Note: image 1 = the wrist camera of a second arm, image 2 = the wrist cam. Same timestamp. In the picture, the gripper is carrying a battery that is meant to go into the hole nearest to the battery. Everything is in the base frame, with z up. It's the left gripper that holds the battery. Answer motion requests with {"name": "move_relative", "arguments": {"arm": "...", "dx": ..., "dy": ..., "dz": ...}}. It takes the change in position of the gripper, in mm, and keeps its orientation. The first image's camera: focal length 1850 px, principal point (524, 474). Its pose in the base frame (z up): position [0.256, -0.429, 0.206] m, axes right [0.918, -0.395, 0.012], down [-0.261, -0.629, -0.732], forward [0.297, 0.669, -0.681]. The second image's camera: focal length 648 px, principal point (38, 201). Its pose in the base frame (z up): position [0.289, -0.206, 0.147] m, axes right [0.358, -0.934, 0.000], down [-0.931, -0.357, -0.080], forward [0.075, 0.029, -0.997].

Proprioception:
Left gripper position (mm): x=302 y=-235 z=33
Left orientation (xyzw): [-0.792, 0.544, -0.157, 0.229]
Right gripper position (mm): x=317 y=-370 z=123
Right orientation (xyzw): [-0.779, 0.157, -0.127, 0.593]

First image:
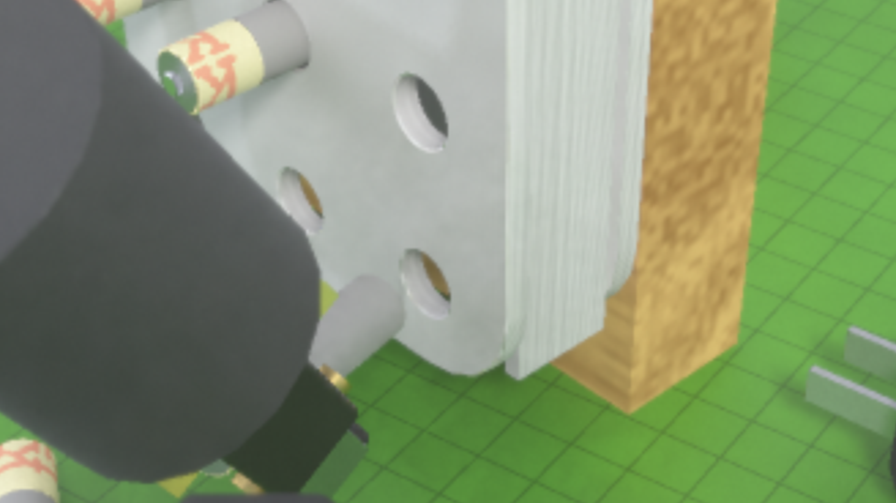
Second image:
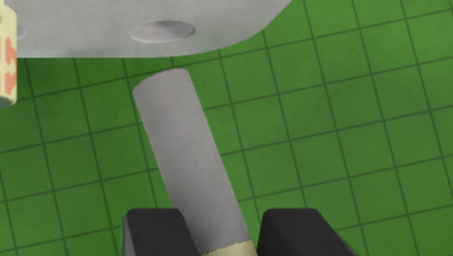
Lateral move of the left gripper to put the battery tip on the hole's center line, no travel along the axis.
{"name": "move_relative", "arguments": {"arm": "left", "dx": 0, "dy": -1, "dz": 0}}
